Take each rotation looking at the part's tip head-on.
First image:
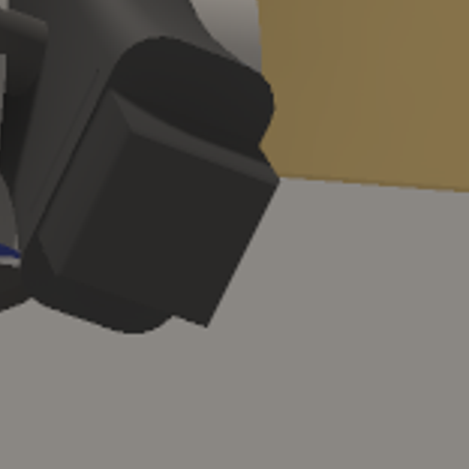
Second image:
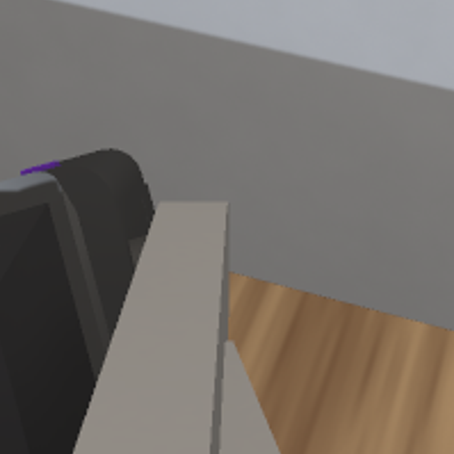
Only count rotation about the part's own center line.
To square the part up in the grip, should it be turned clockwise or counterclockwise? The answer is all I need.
Counterclockwise
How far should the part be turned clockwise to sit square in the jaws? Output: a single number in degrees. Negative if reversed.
-17
